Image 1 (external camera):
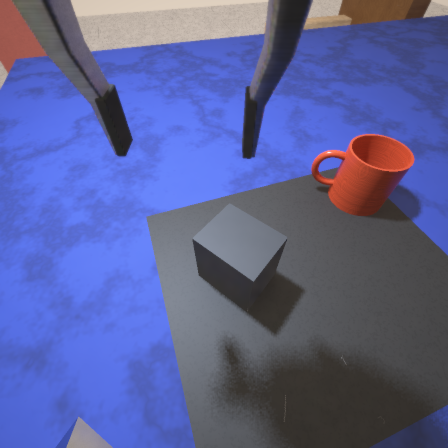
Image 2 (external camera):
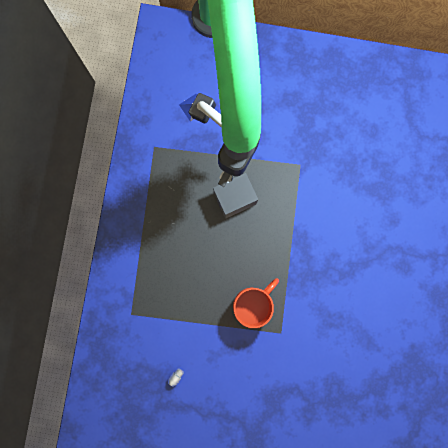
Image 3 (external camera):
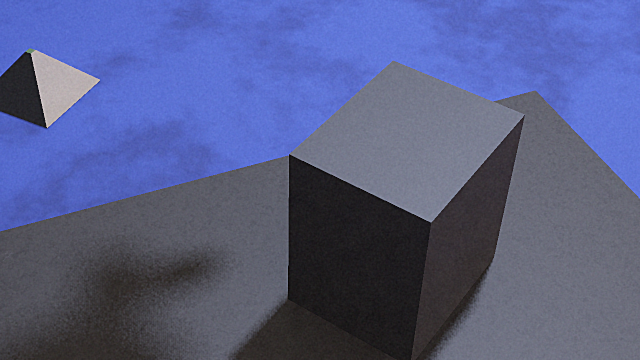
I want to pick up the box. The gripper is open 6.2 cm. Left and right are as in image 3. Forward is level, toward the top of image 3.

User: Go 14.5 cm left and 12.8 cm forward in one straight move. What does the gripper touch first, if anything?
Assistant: Nothing
